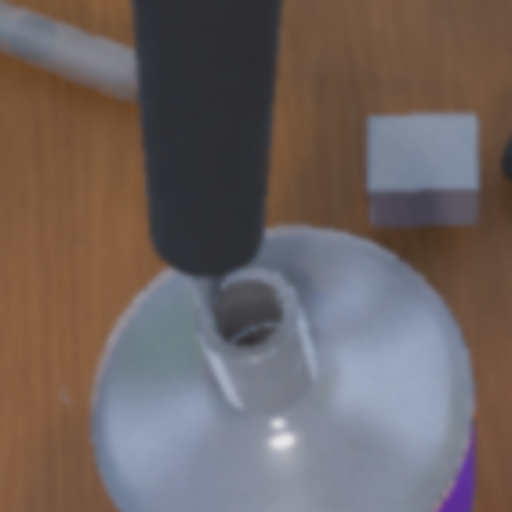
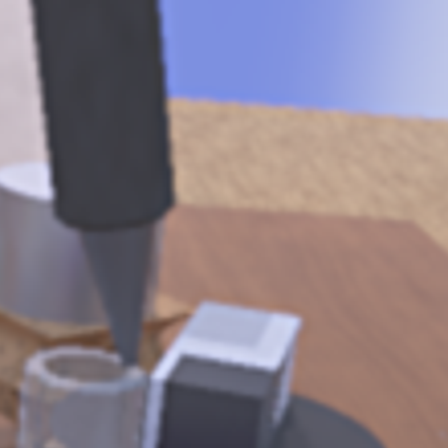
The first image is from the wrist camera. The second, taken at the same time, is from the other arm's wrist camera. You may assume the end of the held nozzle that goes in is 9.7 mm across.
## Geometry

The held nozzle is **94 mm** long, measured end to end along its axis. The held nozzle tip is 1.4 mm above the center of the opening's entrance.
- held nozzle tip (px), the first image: (206, 301)
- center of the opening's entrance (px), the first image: (246, 312)
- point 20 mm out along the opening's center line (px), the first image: (218, 238)
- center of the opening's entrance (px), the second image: (85, 367)
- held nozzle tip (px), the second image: (129, 365)
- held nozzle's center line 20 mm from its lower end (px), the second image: (114, 201)
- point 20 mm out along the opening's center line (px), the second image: (102, 205)
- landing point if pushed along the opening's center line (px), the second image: (128, 376)
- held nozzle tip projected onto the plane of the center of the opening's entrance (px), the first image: (208, 305)
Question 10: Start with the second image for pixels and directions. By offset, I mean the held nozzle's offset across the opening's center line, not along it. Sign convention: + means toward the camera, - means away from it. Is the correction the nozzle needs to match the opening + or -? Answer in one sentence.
The correction is -.
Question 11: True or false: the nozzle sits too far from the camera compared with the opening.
False
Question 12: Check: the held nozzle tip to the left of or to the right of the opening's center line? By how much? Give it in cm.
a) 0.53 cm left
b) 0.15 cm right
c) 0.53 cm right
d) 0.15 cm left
c
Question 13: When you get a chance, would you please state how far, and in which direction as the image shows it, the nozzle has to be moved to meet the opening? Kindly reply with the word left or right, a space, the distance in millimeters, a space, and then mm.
left 5.3 mm
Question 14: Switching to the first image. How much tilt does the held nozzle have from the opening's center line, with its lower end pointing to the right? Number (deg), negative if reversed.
-11
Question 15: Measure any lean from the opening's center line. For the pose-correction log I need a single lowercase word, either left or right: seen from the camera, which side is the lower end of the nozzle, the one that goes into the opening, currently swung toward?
left
